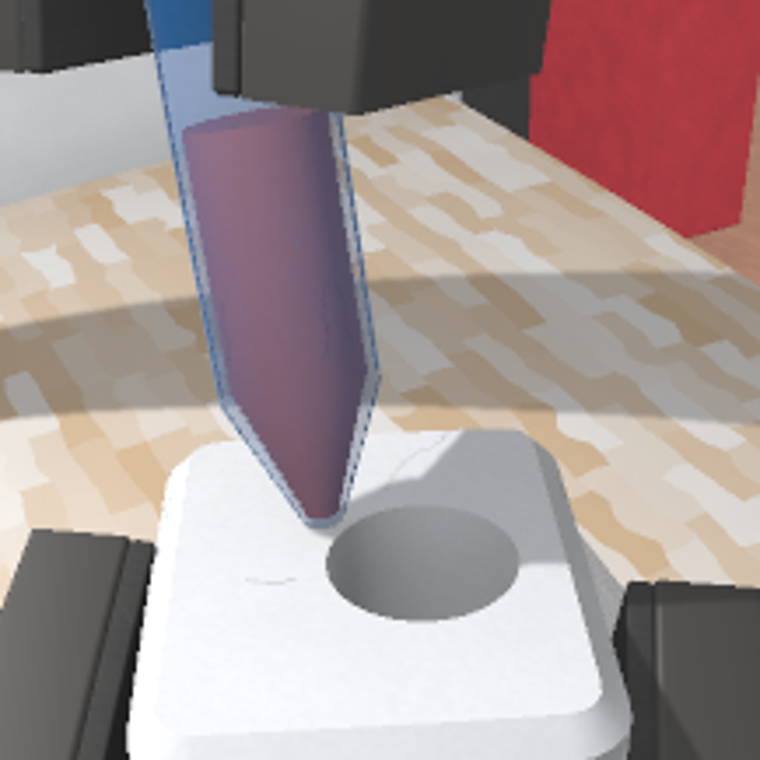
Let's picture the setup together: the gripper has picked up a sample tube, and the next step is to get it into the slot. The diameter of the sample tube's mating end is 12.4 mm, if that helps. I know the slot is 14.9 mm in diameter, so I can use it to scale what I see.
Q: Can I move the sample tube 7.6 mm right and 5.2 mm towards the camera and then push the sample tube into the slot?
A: Not yet. Tilt the sample tube's tail end 6.4° right and 9.2° towards the camera, pivoting on its leading end. Then make that move, and slide it straight in.
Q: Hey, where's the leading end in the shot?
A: [324, 520]
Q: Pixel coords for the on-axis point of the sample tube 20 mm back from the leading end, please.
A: [281, 278]
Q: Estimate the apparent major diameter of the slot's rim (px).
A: 193
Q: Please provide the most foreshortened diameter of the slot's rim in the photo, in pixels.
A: 115
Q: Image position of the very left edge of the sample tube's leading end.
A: [304, 523]
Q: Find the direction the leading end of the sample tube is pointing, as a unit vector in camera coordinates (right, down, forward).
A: [0.12, 0.89, 0.45]
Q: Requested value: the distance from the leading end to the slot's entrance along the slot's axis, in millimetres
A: 0.5
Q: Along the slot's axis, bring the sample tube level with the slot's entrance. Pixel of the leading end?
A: [324, 525]
